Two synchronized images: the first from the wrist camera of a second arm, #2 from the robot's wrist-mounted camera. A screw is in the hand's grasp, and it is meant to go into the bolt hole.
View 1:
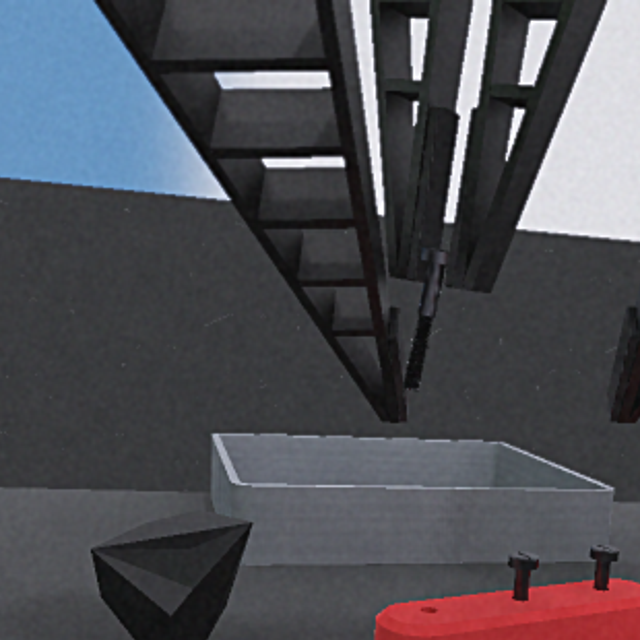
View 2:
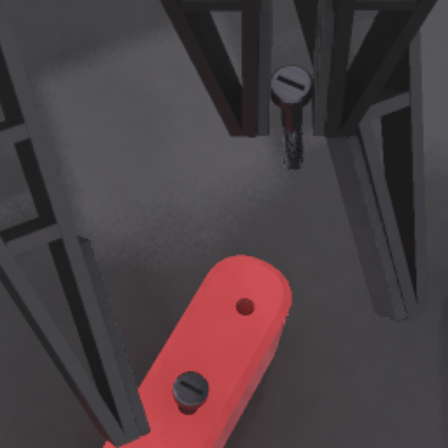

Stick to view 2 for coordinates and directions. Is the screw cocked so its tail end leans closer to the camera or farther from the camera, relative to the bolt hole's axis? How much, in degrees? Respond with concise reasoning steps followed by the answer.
Tip at (293, 162)
20 mm back along its center line: (291, 94)
If it were straight, that would be at (312, 88)
The difference has a component of 10.2 px closer to the camera
At about 6.36 px/mm, that's 10.2 / 6.36 = 1.6 mm
Its tail end leans asin(1.6 / 20) = 5° that way, so its tip points farther from the camera
=> Closer, 5 degrees
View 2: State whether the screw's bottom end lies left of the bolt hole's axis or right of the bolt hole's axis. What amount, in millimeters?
Right, 1.6 mm
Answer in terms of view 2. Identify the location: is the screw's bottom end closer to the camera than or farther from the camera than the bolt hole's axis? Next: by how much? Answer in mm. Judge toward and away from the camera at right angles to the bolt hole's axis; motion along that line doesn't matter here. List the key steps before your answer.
View 2: tip at (293, 162), bolt hole at (245, 306)
View 1: tip at (410, 389), bolt hole at (429, 610)
Let g be the gap along the axis, d the offset away from view 2's camera, and s the offset to the right in view 2
s ≈ 1.6 mm
In view 2 it looks 22.0 mm out along the axis: 0.41 g + 0.91 d - 0.01 s = 22.0
In view 1 it looks 36.0 mm out along the axis: 0.95 g - 0.22 d + 0.21 s = 36.0
Solving: g = 39.1 mm, d = 6.6 mm
=> Farther, 6.6 mm
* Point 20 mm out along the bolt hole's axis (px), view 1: (437, 499)
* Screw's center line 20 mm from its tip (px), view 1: (436, 268)
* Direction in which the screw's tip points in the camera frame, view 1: [-0.22, 0.96, 0.19]
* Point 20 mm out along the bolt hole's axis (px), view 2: (258, 255)
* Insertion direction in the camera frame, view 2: [-0.07, 0.46, 0.89]
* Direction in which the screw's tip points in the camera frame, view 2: [0.07, 0.41, 0.91]
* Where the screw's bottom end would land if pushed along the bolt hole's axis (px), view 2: (263, 274)
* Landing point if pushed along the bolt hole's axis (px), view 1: (395, 614)
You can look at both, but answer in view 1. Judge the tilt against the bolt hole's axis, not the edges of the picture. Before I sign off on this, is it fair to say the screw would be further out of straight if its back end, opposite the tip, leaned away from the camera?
No
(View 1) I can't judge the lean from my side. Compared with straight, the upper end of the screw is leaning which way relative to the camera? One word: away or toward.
toward
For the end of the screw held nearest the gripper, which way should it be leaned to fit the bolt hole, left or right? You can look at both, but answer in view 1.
left
